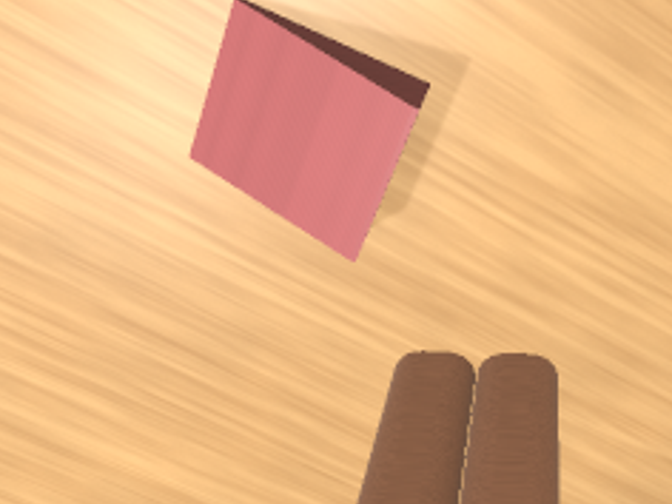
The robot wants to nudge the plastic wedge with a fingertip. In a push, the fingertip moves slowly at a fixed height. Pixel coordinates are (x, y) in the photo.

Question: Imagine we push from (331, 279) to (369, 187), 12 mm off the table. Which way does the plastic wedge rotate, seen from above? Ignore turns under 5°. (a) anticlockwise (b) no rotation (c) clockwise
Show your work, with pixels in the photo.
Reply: In the photo, it goes mostly up.
The center of mass is at (326, 139).
The push's line passes right of the center of mass.
Pushing up, right of the center of mass, turns it counterclockwise.
Answer: a
